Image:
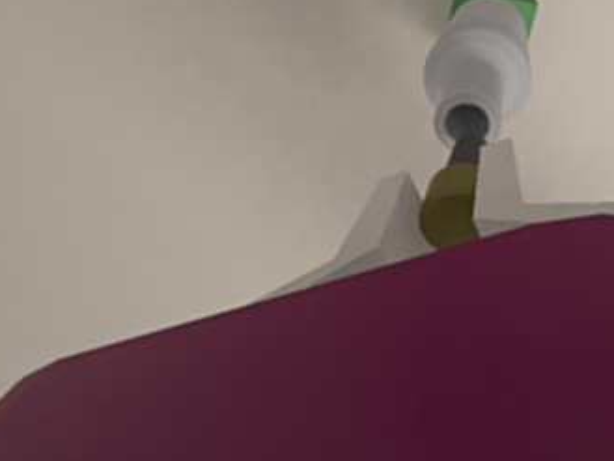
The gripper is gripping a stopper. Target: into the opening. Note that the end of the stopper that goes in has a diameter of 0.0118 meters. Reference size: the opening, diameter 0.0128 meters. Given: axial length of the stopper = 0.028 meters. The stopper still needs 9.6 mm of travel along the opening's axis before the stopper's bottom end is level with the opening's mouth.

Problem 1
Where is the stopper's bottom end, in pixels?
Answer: (472, 153)

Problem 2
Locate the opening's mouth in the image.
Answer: (467, 124)

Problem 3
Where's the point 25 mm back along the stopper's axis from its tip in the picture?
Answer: (461, 215)

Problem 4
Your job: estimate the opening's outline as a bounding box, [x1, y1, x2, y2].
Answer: [444, 103, 489, 144]

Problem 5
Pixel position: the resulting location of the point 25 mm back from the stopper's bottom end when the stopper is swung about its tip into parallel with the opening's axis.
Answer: (461, 215)

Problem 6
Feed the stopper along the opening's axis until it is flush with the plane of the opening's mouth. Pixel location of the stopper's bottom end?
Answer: (475, 135)

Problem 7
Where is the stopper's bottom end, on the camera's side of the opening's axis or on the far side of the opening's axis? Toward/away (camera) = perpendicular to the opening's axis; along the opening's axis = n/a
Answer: Far side

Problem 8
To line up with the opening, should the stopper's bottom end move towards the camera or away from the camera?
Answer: Towards

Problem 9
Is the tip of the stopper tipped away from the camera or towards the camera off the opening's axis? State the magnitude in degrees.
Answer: 0°

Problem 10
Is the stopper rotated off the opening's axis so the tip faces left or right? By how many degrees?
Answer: 0°
